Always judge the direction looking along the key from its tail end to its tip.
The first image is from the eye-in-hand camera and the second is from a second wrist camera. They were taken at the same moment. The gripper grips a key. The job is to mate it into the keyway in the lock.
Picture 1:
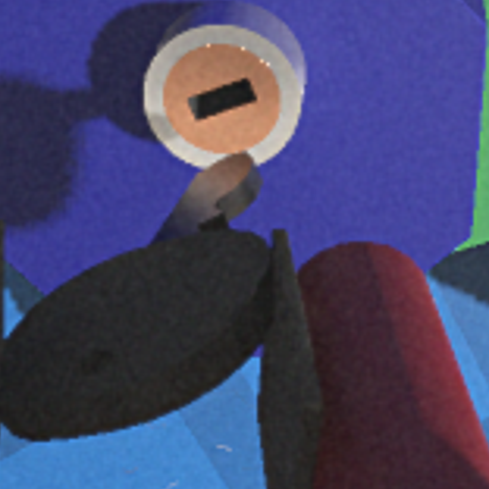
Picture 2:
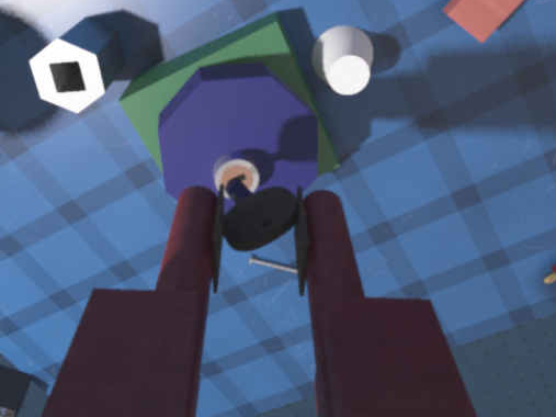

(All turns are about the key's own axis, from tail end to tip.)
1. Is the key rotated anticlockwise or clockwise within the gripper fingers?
anticlockwise

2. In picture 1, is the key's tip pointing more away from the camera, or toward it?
away

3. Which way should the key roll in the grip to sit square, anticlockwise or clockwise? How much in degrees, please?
clockwise, 28°
